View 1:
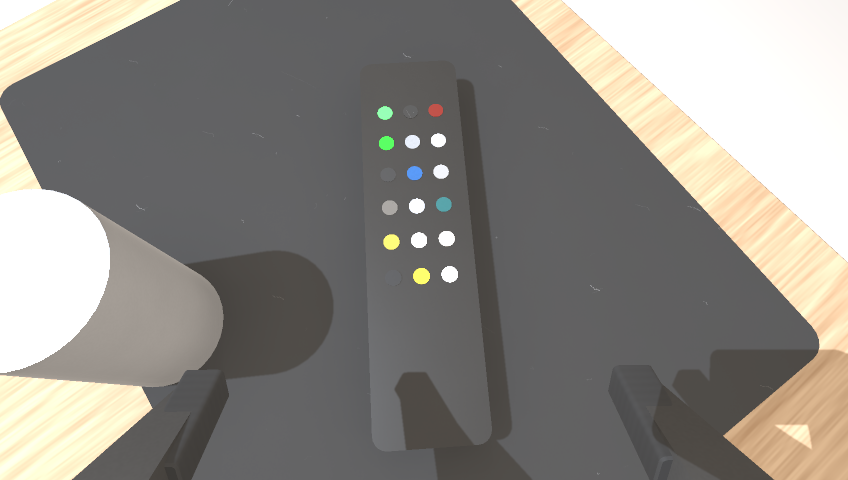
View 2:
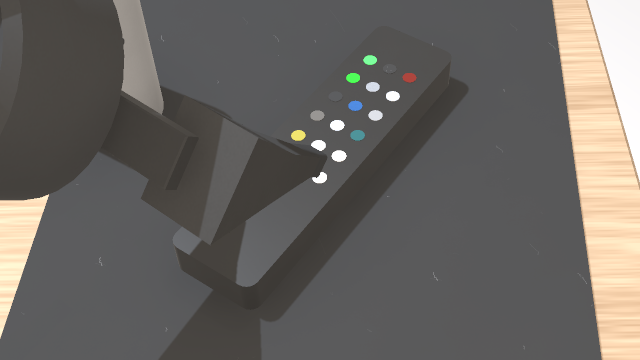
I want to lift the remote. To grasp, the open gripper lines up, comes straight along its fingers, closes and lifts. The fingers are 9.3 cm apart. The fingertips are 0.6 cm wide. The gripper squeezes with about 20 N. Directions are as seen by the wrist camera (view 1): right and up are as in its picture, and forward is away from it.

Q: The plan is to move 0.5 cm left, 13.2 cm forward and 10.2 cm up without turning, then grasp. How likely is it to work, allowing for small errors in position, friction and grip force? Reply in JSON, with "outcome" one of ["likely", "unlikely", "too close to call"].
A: {"outcome": "likely"}
